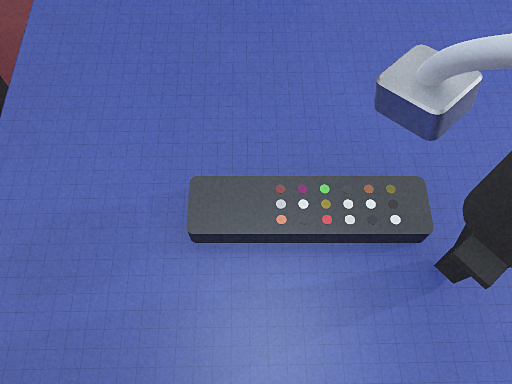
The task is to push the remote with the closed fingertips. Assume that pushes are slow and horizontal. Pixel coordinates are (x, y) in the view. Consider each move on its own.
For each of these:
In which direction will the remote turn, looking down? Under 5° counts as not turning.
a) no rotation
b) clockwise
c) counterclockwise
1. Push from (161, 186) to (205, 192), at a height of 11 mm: a
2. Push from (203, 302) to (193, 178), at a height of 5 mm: b
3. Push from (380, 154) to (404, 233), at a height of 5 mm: b
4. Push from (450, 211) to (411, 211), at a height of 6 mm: a
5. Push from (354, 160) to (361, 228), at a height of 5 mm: b
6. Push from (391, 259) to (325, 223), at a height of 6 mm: c
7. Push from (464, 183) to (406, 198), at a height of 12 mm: a
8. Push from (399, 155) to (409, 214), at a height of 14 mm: b
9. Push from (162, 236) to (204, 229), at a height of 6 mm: a
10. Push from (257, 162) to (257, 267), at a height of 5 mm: c
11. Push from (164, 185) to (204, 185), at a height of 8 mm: a
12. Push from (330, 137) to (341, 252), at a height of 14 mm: b
